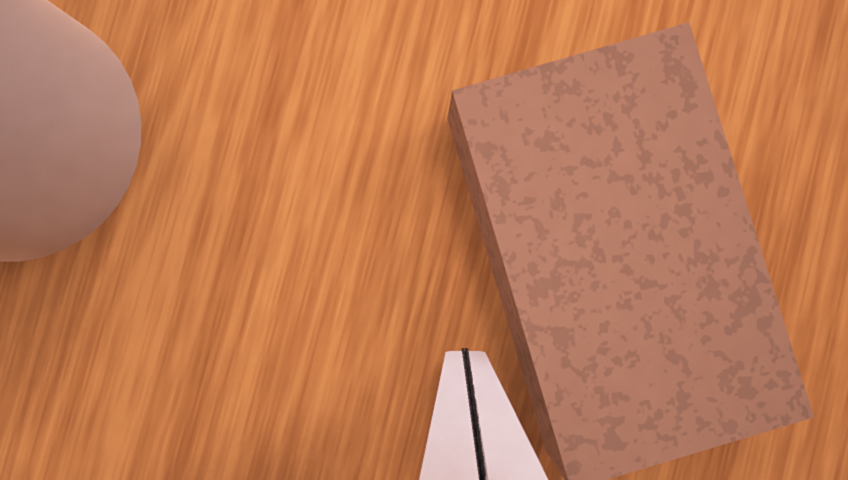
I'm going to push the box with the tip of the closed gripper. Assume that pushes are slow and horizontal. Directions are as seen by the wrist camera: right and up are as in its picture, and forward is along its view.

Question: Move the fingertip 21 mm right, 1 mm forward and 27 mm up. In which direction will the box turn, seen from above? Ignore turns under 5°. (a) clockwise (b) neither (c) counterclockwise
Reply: a

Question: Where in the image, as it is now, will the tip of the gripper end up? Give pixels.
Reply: [549, 251]

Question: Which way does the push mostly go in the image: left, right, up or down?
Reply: up

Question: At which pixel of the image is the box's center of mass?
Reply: [612, 252]

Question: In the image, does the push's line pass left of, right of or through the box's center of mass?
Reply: Left of it

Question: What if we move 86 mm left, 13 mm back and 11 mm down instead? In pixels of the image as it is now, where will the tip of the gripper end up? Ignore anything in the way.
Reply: [65, 428]

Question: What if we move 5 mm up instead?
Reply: [464, 342]

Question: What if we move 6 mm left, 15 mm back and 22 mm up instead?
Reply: [440, 273]
